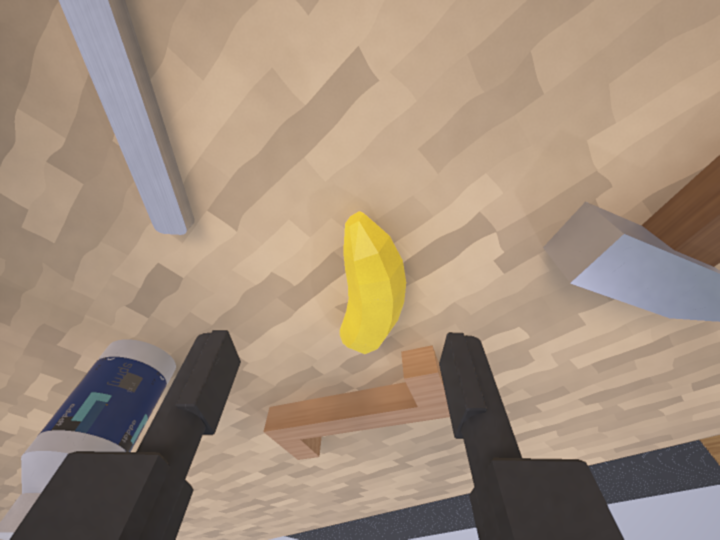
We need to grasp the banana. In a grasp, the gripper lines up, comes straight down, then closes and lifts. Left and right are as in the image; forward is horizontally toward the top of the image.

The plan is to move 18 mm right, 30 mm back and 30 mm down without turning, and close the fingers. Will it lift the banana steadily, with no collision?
No

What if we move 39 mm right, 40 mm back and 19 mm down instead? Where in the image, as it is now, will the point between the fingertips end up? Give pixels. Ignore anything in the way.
(418, 366)

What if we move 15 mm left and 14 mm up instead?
(295, 378)
